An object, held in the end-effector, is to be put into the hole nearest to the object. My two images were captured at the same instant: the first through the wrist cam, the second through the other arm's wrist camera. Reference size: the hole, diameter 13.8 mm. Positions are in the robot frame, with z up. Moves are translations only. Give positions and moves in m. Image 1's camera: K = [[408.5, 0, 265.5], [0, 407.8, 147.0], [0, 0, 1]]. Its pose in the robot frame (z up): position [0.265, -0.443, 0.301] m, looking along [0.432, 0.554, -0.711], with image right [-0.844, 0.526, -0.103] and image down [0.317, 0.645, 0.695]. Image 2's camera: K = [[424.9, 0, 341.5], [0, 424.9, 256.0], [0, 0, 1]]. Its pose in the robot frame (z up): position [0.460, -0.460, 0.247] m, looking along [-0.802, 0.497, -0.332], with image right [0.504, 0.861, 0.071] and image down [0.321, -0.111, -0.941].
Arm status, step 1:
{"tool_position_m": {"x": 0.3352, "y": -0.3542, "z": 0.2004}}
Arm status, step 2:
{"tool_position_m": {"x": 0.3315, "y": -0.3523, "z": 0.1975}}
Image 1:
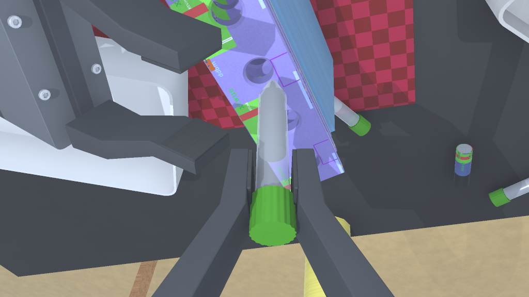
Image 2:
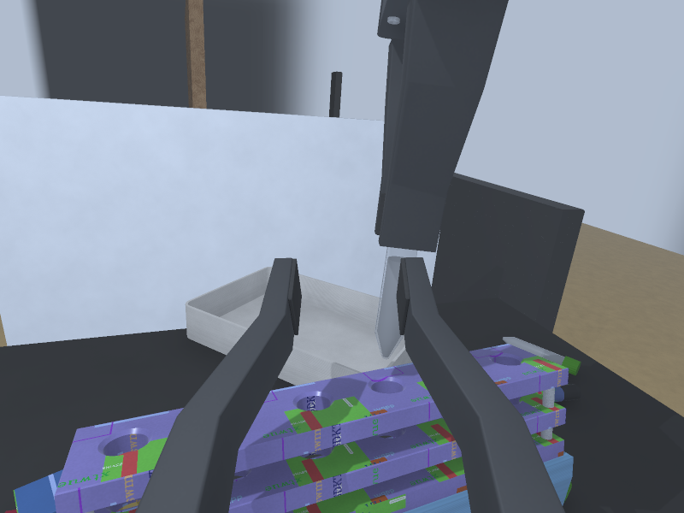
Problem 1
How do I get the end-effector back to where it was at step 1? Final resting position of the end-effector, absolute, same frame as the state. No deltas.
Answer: {"x": 0.3352, "y": -0.3542, "z": 0.2004}
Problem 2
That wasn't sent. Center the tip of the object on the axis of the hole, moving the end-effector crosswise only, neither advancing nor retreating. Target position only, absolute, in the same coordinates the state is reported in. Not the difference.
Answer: {"x": 0.3359, "y": -0.3546, "z": 0.1985}
